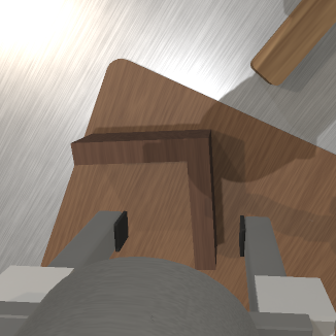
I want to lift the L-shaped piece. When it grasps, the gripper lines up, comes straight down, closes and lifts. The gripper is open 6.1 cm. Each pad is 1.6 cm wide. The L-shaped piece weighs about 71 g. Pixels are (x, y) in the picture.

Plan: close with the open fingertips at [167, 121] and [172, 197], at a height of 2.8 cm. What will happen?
It's held firmly, and lifts cleanly.
